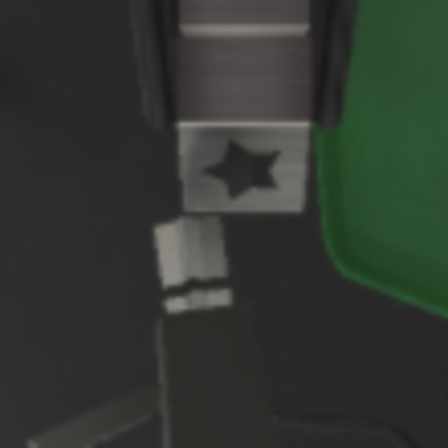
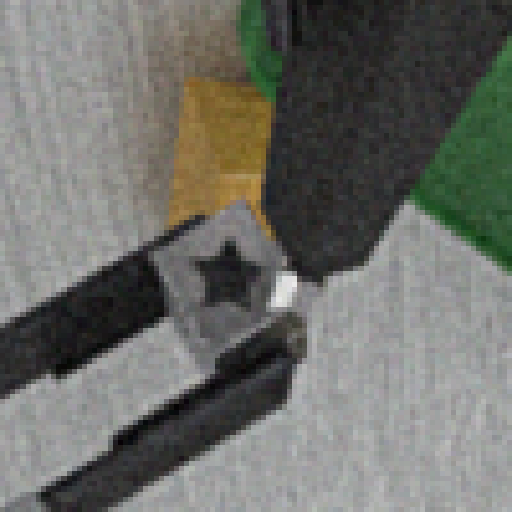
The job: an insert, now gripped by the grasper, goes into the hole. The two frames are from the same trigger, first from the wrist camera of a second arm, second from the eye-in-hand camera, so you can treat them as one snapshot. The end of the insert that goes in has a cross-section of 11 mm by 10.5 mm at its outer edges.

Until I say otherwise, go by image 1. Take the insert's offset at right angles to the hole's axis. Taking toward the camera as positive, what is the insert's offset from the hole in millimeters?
-7.4 mm
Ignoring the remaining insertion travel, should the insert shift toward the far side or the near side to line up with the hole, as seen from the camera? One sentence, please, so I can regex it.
It should shift toward the near side.
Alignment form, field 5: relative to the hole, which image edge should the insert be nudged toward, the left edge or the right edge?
Right edge
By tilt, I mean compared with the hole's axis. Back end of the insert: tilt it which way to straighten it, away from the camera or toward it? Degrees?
Toward the camera, 24°
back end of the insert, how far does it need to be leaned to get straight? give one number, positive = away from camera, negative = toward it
-24°
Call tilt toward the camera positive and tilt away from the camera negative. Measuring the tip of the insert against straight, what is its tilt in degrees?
+24°
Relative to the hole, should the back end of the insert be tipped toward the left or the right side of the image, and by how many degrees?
Toward the left side, 8 degrees
